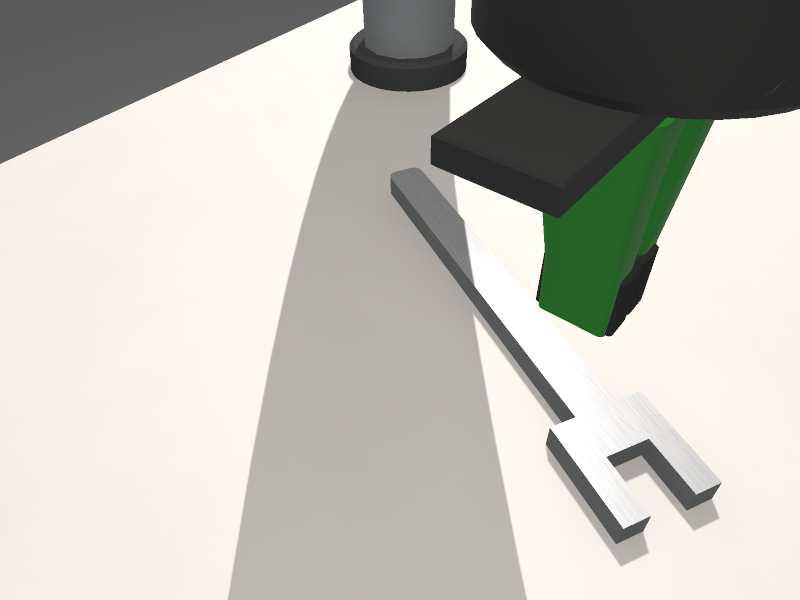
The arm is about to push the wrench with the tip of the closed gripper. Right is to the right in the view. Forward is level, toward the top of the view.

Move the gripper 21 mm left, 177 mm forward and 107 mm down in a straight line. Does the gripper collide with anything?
Yes.
